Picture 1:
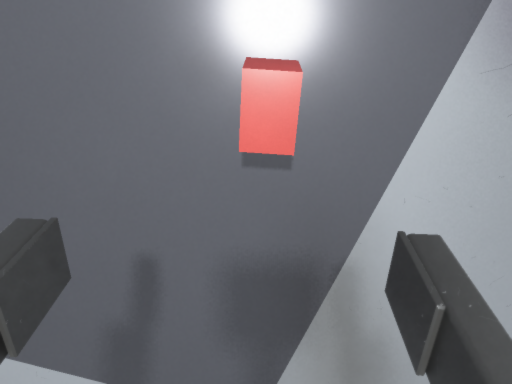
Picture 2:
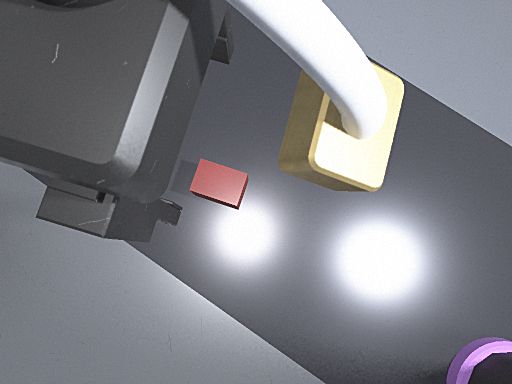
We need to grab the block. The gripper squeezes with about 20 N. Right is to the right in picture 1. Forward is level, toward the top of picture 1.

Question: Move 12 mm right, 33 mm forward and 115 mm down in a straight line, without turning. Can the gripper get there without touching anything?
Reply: Yes.
